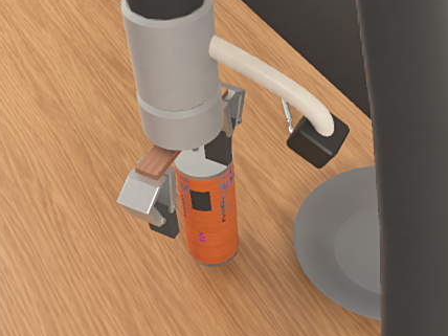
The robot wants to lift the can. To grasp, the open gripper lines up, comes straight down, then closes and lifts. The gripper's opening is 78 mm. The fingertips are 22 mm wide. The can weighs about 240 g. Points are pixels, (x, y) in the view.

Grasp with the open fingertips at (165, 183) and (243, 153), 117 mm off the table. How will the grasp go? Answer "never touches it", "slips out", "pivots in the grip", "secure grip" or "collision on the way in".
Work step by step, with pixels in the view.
Way in: clear.
The fingers overlap it by 17 mm from their tips.
Width at the pads: 52 mm
Once gripped, the pads press on it head-on.
Weight: about 240 g
Center of mass: (208, 204), 1 mm horizontally from the middle of where it's gripped
The pads can hold that.
Answer: secure grip
